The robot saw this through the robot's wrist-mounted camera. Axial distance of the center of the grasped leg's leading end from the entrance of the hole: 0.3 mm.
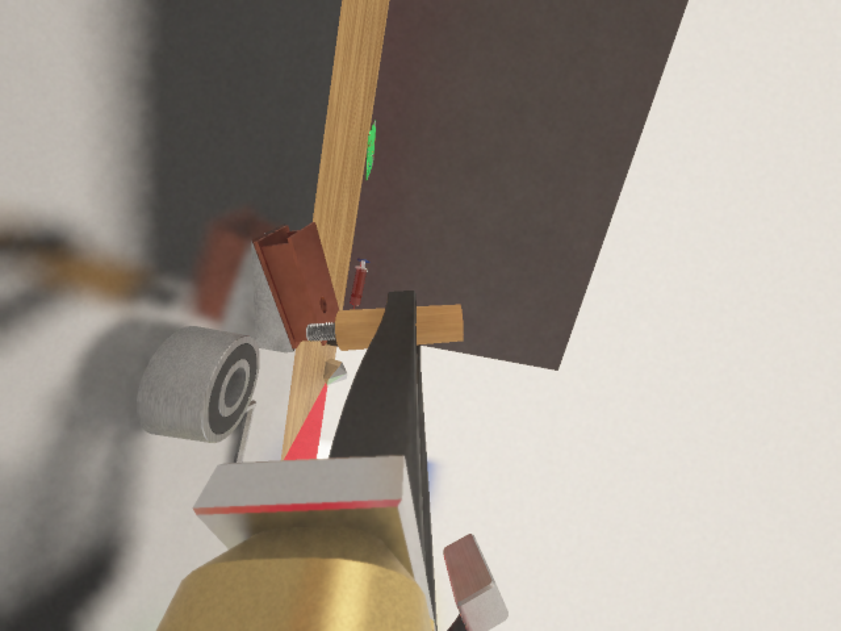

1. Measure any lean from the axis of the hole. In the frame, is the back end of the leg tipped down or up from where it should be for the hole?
down
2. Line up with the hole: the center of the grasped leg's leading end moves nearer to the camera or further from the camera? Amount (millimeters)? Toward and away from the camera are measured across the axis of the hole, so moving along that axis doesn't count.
Can't tell exactly from this view: probably between 22 mm further and 32 mm further. A closer look or another angle would help.
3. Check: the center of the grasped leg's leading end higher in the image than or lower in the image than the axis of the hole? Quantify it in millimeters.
Lower, 15 mm
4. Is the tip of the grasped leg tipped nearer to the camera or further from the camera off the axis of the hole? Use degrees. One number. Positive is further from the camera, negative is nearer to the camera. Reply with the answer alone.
-1.2
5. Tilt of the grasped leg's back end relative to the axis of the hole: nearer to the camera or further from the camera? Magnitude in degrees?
Further, 1.2 degrees
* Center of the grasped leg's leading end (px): x=309, y=332
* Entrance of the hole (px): x=323, y=305
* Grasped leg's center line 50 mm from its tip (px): x=399, y=326
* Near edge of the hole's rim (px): x=320, y=305
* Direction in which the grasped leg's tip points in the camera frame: [-1.00, 0.07, 0.04]
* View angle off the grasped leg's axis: 67.8 degrees
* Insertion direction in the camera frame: [-0.99, 0.10, 0.06]
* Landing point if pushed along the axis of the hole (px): x=308, y=332
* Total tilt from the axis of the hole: 2.4 degrees
